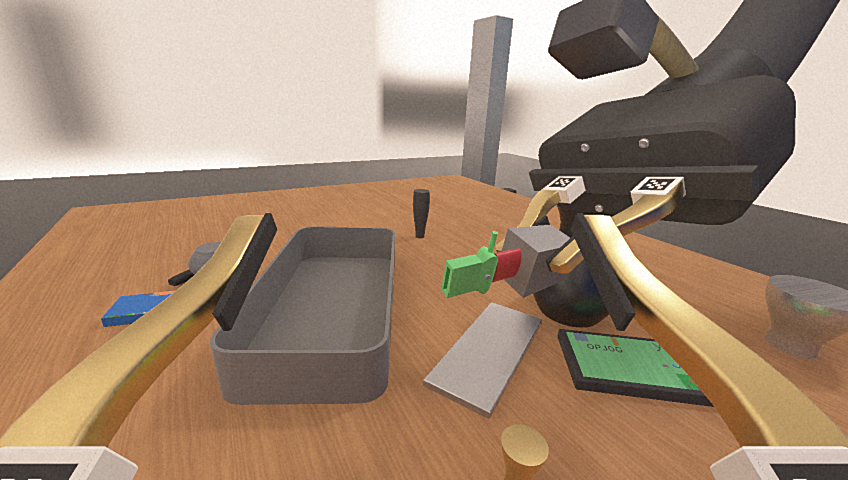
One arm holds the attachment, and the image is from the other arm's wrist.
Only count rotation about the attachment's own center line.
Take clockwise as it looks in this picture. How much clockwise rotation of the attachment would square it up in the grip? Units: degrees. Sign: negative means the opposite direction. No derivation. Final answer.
-22
